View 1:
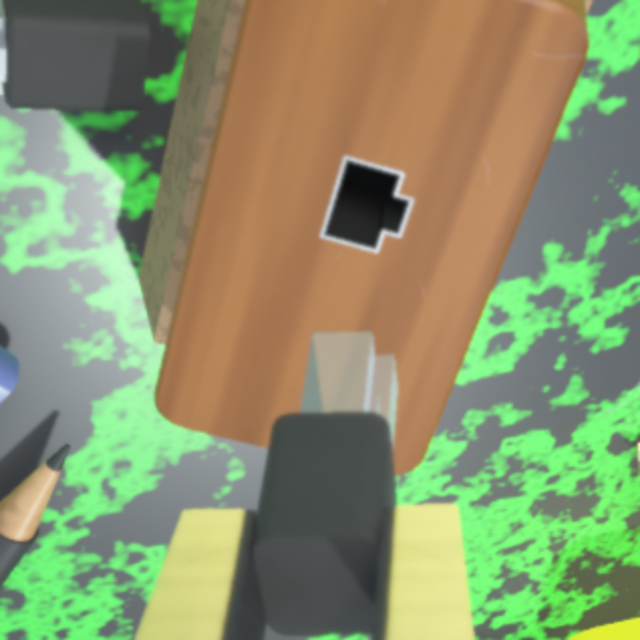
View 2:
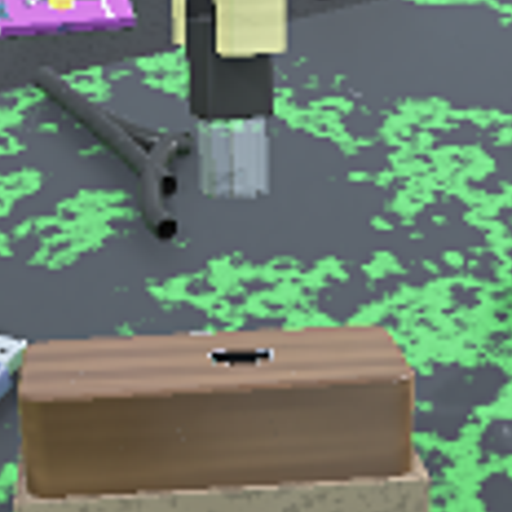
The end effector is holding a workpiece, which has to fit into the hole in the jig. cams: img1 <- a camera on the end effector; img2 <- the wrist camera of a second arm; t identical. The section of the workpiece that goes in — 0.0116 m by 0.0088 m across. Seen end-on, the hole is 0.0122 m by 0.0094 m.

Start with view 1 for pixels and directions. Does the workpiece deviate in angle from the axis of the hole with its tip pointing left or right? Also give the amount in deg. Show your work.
Tip at (347, 371)
30 mm back along its center line: (323, 564)
If it were straight, that would be at (323, 564)
The difference has a component of 0.0 px left
At about 10.36 px/mm, that's 0.0 / 10.36 = 0.0 mm
Its rear end leans asin(0.0 / 30) = 0° that way
Answer: 0 degrees
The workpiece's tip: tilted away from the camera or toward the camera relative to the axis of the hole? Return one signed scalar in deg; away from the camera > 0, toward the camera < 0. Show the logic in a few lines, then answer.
Tip at (347, 371)
30 mm back along its center line: (323, 564)
If it were straight, that would be at (323, 564)
The difference has a component of 0.0 px toward the camera
At about 7.06 px/mm, that's 0.0 / 7.06 = 0.0 mm
Its rear end leans asin(0.0 / 30) = 0° that way
Answer: 0
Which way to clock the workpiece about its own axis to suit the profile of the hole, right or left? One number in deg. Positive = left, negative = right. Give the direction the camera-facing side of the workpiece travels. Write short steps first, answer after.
Across its tip, its midline runs from (308, 372) to (386, 370)
Matched to the hole, that would run from (309, 361) to (385, 381)
So it's rolled about 20° left
Answer: -20
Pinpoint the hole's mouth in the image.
(361, 205)
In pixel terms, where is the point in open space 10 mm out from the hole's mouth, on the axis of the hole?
(356, 248)
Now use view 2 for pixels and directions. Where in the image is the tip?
(234, 192)
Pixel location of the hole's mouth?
(241, 356)
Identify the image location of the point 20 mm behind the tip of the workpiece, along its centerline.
(230, 88)
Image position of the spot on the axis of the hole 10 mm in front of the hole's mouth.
(239, 309)
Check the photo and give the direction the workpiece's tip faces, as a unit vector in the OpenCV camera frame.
[0.02, 0.90, 0.45]
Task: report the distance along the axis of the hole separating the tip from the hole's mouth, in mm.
34.1 mm
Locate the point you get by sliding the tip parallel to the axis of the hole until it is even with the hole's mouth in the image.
(240, 357)
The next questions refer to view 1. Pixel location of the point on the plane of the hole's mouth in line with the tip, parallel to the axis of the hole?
(367, 208)
